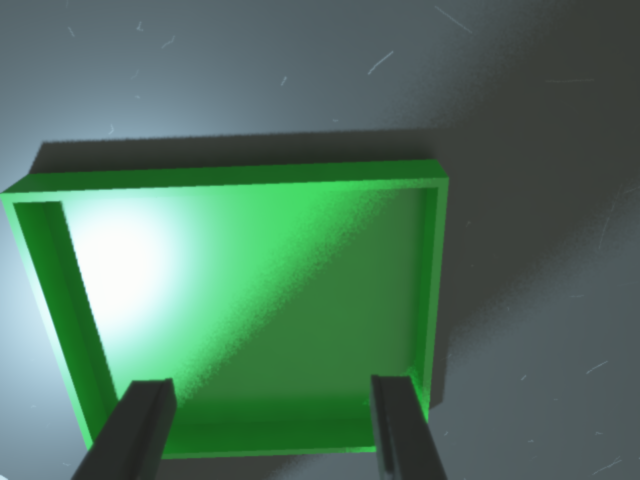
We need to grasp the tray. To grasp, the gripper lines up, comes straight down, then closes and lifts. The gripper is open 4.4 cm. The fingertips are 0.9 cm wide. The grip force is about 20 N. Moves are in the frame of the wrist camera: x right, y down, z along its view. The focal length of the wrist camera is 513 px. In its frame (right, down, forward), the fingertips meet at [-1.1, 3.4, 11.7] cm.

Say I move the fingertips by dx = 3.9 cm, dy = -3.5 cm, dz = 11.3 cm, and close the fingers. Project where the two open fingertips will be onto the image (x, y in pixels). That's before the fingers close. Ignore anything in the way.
[335, 237] and [433, 236]

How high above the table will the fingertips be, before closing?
1.7 cm

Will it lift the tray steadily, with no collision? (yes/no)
no

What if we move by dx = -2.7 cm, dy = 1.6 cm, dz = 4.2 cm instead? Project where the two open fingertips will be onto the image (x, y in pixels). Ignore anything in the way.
[125, 402] and [268, 400]

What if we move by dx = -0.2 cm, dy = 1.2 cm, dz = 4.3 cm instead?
[207, 389] and [349, 387]

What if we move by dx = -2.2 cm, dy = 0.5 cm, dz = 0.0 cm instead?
[80, 412] and [274, 409]

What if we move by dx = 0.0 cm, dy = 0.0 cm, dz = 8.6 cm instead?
[237, 326] and [348, 324]

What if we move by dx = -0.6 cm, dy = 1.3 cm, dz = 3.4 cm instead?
[188, 402] and [339, 400]

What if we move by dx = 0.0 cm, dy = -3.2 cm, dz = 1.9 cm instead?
[196, 248] and [362, 246]

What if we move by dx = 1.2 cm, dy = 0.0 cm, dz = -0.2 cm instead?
[229, 392] and [425, 389]

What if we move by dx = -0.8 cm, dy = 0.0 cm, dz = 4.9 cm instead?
[194, 346] and [331, 344]
